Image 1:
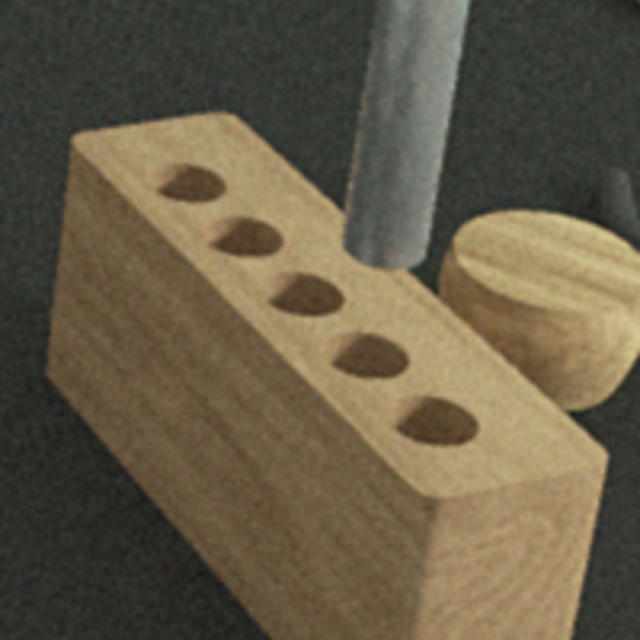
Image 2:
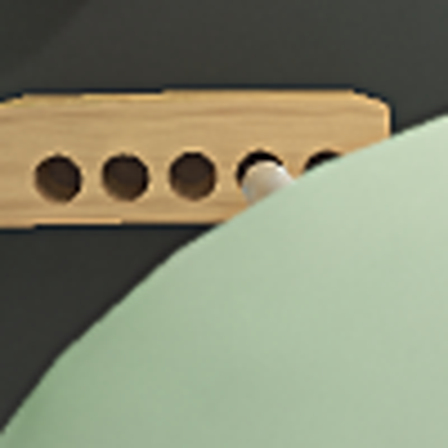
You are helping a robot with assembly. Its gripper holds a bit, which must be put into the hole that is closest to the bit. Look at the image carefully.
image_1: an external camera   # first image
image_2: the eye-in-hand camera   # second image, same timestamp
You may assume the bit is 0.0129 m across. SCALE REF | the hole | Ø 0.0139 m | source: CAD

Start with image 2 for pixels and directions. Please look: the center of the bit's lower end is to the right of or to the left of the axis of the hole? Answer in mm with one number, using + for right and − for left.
0.1
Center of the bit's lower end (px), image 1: (381, 254)
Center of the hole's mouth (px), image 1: (365, 355)
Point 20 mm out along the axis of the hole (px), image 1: (383, 245)
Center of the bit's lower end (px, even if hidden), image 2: (266, 185)
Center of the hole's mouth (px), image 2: (260, 175)
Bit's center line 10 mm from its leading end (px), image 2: (269, 191)
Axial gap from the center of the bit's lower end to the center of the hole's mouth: 18.6 mm
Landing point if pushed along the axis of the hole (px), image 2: (260, 175)
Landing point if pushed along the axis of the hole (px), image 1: (364, 355)

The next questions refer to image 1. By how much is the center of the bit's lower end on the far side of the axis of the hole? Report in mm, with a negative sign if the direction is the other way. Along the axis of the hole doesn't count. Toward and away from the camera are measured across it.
-0.2
